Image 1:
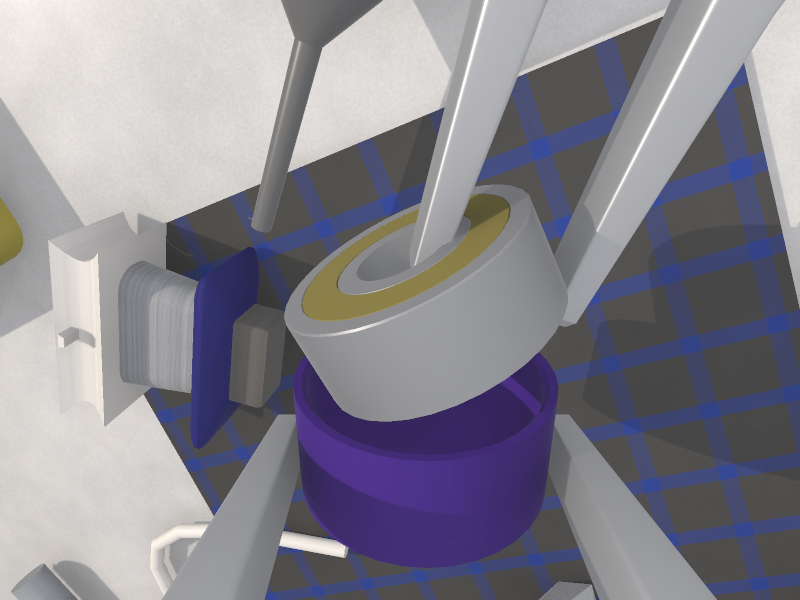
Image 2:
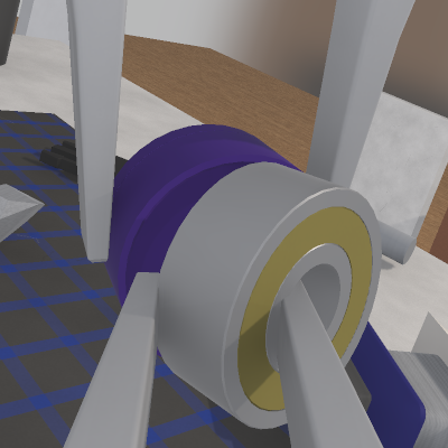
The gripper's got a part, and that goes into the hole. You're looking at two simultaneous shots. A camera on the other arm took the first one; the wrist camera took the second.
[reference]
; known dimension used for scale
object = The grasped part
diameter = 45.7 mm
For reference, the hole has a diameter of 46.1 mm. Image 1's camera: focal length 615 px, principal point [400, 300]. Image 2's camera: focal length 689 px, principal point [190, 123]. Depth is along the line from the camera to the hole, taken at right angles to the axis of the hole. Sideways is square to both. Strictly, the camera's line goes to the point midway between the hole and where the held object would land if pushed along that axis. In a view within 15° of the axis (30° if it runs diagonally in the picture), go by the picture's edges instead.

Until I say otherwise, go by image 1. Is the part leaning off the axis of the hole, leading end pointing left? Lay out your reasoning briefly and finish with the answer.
Leading end at [443, 331]
10 mm back along its center line: [419, 286]
If it were straight, that would be at [445, 280]
The difference has a component of 25.2 px left
At about 5.78 px/mm, that's 25.2 / 5.78 = 4.4 mm
Its rear end leans asin(4.4 / 10) = 26° that way, so its leading end points right
Final answer: no
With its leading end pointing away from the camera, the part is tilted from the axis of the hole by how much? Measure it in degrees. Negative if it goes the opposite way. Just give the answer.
2
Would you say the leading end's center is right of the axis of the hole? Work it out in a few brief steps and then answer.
Leading end at [443, 331], hole at [424, 373]
Gap along the axis ≈ 11.9 mm
Pushed straight in, it lands at [441, 387]
Its miss has a component of 17.1 px right
Scale that way ≈ 5.22 px/mm
Offset = 17.1 / 5.22 = 3.3 mm
Final answer: yes
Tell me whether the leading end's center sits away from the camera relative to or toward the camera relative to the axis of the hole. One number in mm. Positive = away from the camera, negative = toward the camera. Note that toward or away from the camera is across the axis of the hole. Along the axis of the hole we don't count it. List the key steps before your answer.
Image 1: leading end at [443, 331], hole at [424, 373]
Image 2: leading end at [242, 273], hole at [233, 266]
Let g be the gap along the axis, d the offset away from image 1's camera, and s the offset to the right in image 1
s ≈ 3.3 mm
In image 1 it looks 7.6 mm out along the axis: 0.84 g + 0.54 d - 0.01 s = 7.6
In image 2 it looks 0.5 mm across the axis (right is positive): -0.66 d - 0.75 s = 0.5
Solving: g = 12.0 mm, d = -4.5 mm
Final answer: -4.5
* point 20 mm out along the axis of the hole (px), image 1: [426, 280]
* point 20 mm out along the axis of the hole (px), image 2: [270, 314]
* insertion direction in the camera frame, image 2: [-0.29, -0.26, 0.92]
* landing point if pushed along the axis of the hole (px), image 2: [222, 247]
